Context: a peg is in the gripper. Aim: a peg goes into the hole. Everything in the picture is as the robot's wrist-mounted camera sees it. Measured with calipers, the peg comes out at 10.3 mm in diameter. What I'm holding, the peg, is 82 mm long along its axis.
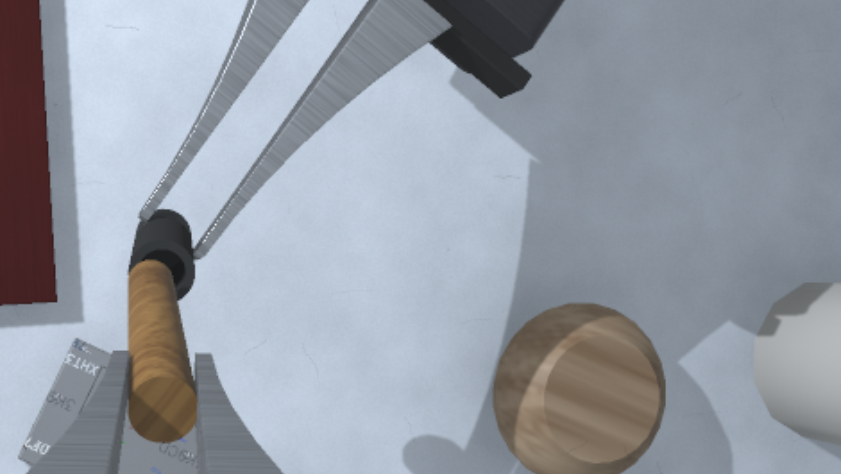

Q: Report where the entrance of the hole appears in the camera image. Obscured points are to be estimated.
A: [161, 272]
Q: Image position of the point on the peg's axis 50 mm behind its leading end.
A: [157, 346]
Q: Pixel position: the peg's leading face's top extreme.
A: [150, 259]
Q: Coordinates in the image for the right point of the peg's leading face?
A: [173, 281]
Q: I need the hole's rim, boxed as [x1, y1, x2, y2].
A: [137, 249, 185, 296]
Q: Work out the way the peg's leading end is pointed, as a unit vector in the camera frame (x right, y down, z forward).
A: [-0.09, -0.23, 0.97]
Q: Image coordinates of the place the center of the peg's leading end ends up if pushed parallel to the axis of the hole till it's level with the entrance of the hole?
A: [151, 277]
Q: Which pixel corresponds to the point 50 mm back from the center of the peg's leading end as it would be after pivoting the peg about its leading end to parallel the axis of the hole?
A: [144, 345]
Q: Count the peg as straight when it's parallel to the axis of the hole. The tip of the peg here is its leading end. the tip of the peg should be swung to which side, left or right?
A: right
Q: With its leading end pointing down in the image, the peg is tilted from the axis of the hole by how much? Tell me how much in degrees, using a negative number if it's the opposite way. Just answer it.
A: 0
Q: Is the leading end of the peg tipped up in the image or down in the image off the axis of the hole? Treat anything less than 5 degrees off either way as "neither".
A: neither
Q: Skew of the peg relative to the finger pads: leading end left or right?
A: Left
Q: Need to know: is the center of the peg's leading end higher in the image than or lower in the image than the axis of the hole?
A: Lower
